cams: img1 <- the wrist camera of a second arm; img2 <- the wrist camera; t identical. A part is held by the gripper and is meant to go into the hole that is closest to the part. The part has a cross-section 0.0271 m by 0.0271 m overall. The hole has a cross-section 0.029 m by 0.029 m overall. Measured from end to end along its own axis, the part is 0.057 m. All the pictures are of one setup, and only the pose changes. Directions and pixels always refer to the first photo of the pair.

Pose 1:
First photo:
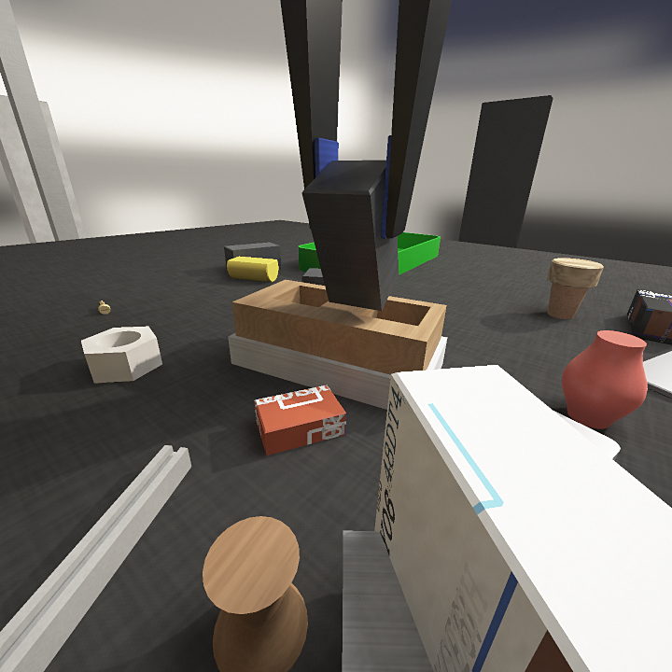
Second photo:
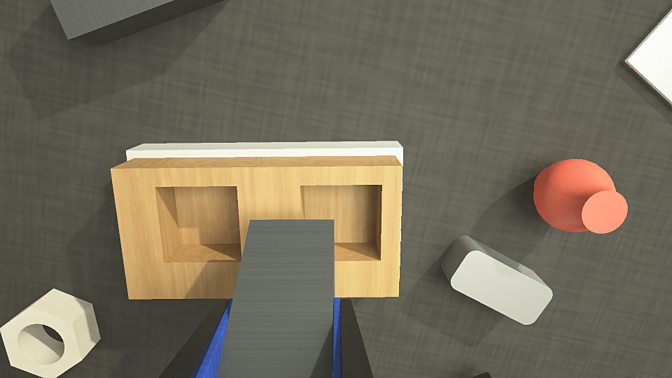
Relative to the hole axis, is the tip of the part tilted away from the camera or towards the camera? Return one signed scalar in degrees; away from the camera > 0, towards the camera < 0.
24
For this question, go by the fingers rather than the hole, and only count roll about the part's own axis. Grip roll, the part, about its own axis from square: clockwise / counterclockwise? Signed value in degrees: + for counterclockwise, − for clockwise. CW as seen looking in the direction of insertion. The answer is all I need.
0
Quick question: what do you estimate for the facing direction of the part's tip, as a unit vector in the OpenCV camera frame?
[0.17, 0.67, 0.73]
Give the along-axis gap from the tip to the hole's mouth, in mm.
10

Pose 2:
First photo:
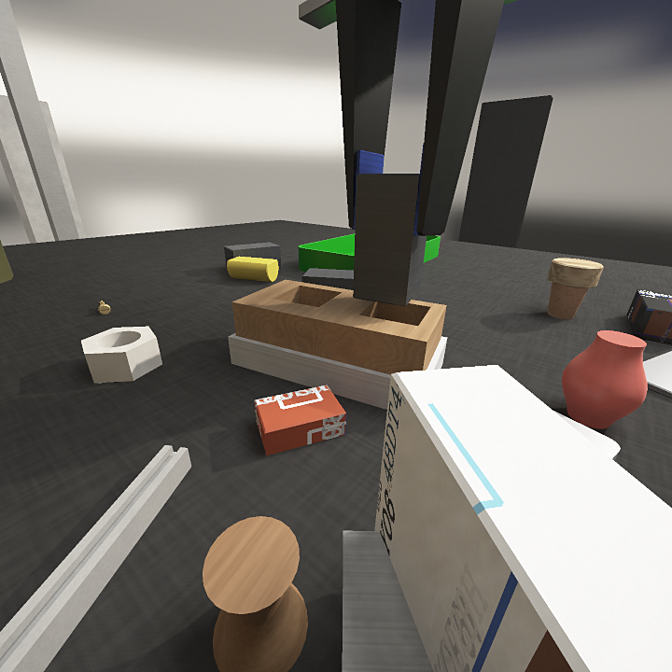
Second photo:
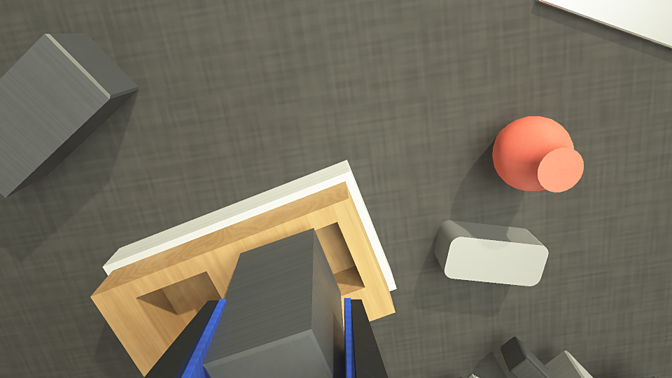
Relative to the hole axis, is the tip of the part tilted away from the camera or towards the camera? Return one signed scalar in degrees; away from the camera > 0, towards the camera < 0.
0
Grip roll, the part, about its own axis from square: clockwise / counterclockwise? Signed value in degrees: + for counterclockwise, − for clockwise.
19
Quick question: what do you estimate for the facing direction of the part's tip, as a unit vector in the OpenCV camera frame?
[-0.01, 0.91, 0.42]
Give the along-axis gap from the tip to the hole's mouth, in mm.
6

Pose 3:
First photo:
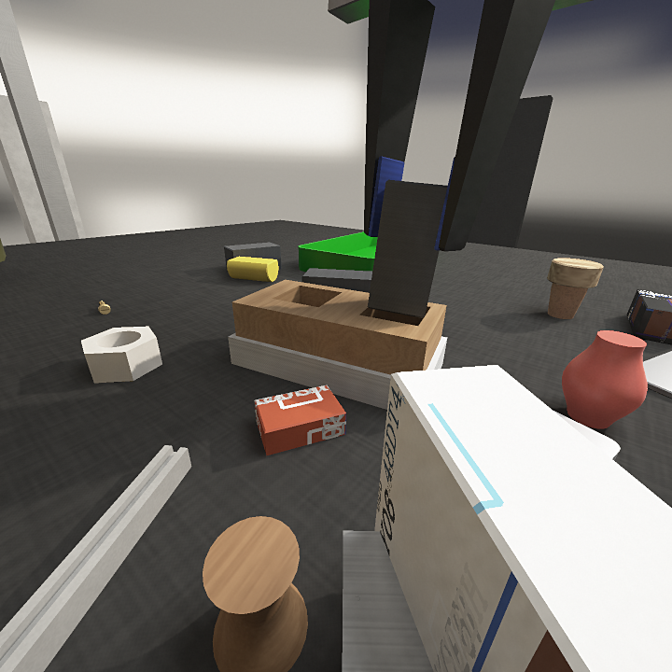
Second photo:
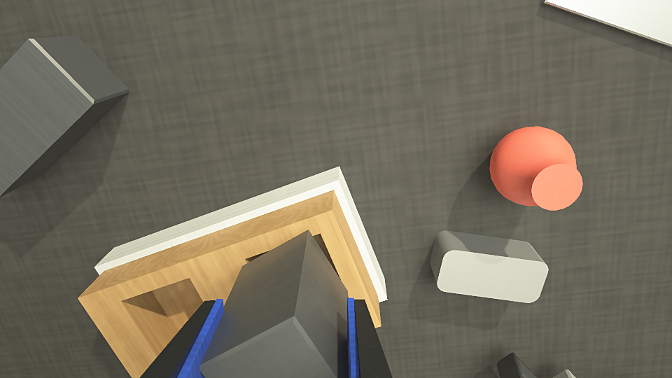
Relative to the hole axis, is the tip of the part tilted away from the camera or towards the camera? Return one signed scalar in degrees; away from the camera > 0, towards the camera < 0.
-3
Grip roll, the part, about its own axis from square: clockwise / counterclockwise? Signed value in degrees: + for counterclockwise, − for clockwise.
30
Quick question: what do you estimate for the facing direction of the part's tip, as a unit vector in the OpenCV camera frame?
[-0.10, 0.92, 0.38]
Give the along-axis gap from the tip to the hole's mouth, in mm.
2

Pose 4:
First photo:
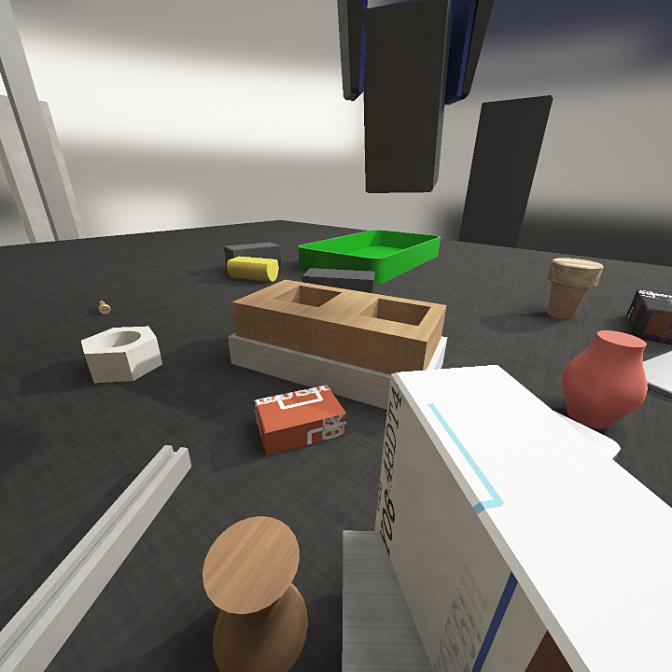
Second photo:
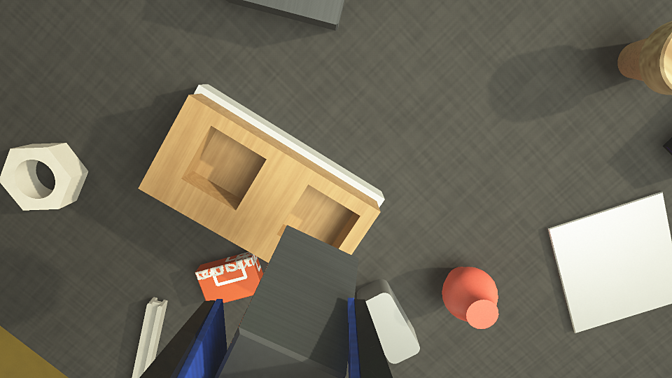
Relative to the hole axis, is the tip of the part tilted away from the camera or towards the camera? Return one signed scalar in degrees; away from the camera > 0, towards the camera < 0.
8
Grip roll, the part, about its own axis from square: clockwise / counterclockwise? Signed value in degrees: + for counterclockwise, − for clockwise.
-26
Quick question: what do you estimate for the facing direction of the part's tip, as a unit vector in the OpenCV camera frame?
[0.07, 0.84, 0.53]
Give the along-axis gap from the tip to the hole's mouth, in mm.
57

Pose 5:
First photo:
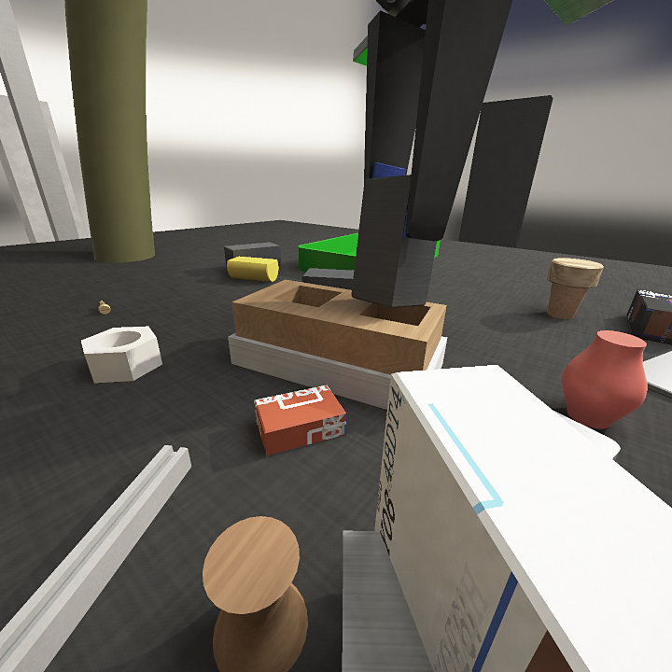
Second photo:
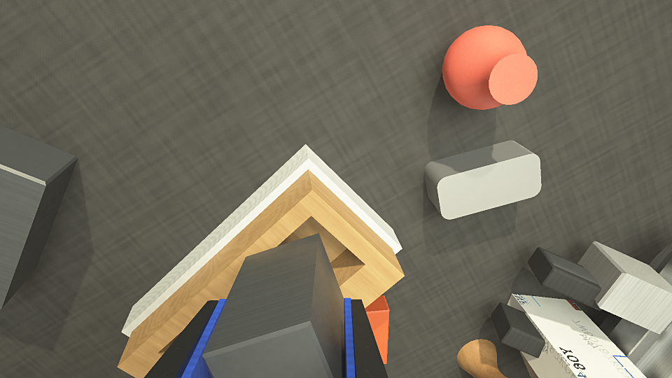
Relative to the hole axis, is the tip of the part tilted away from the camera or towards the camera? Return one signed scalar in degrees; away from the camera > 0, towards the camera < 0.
-10
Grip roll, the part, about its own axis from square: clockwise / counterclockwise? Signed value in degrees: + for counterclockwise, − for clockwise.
19
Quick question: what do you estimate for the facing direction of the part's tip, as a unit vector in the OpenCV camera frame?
[-0.10, 0.96, 0.26]
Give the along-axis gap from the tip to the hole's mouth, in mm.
3
